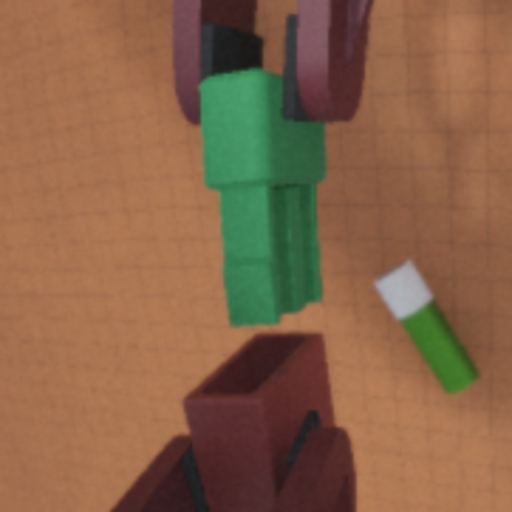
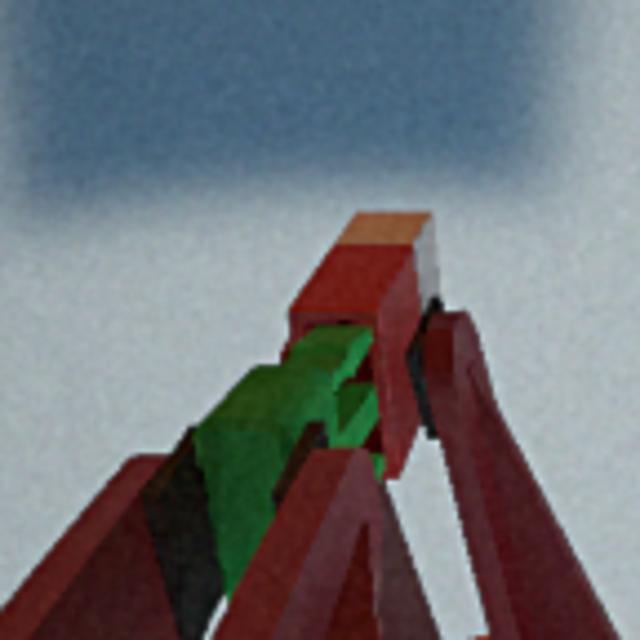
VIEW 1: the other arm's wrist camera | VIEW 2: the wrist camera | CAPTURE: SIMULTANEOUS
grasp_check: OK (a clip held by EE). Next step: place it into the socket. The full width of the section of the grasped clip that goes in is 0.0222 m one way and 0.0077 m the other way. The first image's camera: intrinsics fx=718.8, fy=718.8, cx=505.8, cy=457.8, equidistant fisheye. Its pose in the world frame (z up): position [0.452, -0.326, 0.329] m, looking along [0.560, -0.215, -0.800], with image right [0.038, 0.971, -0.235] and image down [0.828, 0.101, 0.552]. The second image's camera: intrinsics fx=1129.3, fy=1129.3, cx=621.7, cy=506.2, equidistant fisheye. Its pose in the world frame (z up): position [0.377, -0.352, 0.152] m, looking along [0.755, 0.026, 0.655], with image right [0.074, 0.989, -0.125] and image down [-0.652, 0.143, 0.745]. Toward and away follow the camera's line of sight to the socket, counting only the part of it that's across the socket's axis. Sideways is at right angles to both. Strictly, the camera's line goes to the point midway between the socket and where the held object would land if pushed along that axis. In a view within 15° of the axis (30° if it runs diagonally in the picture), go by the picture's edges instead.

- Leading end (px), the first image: [278, 312]
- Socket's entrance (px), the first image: [257, 362]
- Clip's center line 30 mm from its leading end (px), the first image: [267, 119]
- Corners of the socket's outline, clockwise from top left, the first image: [196, 394], [261, 336], [310, 335], [252, 394]
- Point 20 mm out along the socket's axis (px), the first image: [238, 236]
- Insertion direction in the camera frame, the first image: [0.02, 0.87, 0.50]
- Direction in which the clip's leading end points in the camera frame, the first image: [0.01, 0.93, 0.37]
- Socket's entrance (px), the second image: [344, 397]
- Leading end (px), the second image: [349, 399]
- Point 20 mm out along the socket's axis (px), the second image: [302, 481]
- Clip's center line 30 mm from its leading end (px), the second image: [272, 510]
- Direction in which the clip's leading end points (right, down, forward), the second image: [0.07, -0.48, 0.88]
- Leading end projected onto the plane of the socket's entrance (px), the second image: [363, 373]
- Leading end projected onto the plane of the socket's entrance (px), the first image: [284, 353]
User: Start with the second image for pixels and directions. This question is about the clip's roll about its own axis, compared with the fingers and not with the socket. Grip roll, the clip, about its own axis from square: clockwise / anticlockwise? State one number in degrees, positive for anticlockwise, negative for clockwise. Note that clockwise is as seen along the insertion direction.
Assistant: 0
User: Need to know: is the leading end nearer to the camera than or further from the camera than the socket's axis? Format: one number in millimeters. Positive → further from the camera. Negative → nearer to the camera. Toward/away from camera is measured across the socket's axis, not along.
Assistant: -4.9
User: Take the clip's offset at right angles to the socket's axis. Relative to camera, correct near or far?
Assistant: Far
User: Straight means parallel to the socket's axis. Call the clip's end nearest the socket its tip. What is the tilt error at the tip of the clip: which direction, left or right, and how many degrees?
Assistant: Right, 4°
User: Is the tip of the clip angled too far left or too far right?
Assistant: Too far right
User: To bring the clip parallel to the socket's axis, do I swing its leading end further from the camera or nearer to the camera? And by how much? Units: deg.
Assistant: Nearer, 7°
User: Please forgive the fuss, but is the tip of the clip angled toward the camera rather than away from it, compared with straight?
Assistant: No
